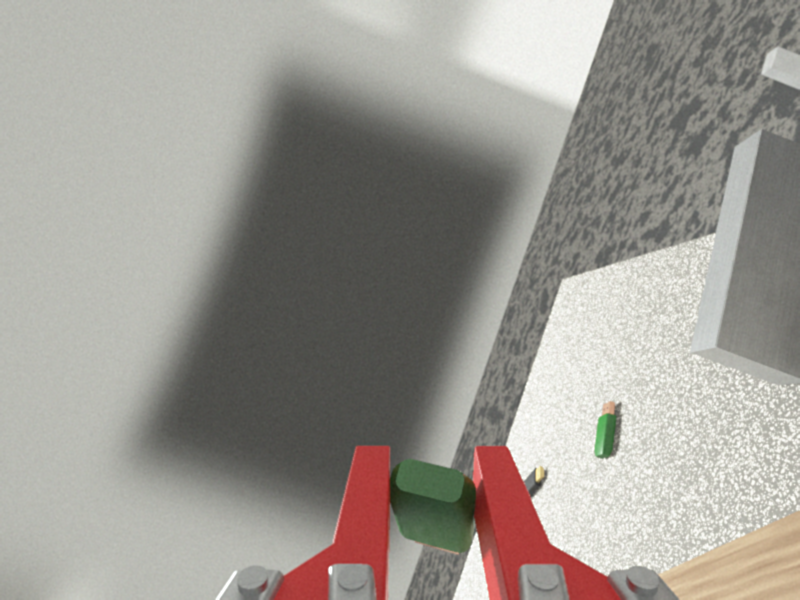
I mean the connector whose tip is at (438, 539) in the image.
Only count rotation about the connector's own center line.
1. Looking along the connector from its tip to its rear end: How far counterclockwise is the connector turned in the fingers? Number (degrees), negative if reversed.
+16
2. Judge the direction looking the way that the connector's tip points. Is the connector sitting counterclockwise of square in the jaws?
no
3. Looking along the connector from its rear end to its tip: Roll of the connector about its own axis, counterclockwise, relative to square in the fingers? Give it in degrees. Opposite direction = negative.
-16
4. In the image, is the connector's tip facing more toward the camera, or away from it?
away
